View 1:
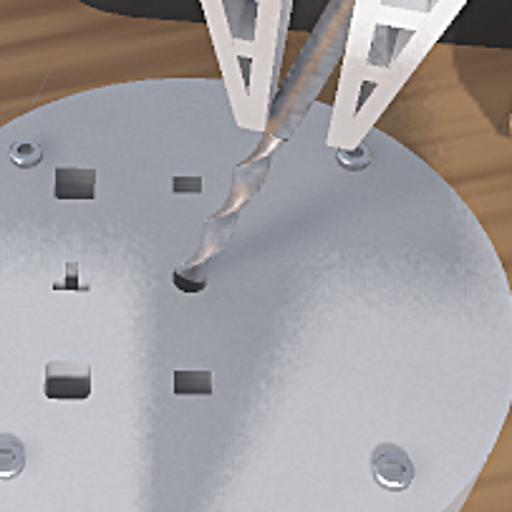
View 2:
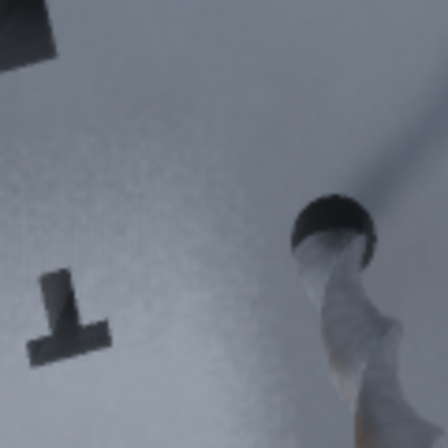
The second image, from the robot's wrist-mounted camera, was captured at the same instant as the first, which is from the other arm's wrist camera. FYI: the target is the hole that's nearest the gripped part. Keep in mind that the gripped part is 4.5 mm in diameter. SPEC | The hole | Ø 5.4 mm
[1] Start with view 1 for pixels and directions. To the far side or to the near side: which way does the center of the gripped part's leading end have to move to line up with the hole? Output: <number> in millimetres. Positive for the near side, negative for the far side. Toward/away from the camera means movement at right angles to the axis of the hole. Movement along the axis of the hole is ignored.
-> 0.0
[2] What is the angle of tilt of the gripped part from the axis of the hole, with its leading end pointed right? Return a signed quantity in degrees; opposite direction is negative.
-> -16
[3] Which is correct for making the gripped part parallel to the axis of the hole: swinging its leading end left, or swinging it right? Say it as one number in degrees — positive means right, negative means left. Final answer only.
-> 16
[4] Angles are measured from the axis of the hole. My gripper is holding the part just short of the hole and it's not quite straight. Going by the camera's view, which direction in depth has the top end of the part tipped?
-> Away from the camera
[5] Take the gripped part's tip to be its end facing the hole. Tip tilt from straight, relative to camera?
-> 3° toward the camera.
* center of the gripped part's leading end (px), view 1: (189, 275)
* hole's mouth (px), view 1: (190, 278)
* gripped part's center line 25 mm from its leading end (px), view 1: (256, 162)
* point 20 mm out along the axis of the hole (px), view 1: (200, 189)
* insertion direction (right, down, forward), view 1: [0.06, 0.57, 0.82]
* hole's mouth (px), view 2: (333, 239)
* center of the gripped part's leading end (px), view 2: (330, 247)
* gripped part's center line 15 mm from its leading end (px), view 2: (373, 368)
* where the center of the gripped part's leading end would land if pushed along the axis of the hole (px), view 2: (331, 240)
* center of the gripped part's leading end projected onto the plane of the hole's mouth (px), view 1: (189, 278)
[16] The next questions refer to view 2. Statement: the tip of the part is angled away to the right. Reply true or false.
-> false
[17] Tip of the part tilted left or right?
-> Left
